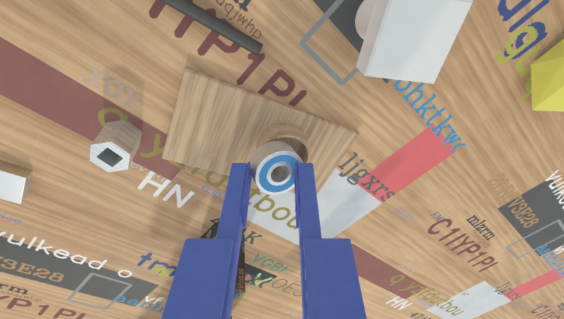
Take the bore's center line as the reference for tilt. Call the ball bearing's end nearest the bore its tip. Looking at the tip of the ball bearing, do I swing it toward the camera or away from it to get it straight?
Toward
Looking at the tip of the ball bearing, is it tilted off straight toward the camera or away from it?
Away
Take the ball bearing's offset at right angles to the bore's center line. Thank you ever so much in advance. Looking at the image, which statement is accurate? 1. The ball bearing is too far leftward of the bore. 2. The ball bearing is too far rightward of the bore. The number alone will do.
1
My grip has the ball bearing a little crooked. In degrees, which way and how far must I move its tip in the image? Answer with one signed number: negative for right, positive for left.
-15°
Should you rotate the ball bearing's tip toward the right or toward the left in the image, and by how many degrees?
Toward the right, 15°
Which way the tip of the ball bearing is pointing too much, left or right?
It points too much to the left.
